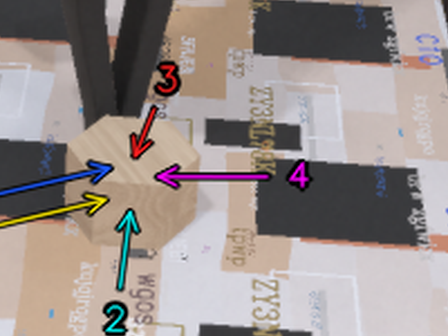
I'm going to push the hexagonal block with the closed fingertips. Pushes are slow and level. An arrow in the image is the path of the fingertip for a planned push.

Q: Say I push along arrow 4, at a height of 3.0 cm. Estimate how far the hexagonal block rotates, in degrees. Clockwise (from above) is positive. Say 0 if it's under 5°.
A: 18
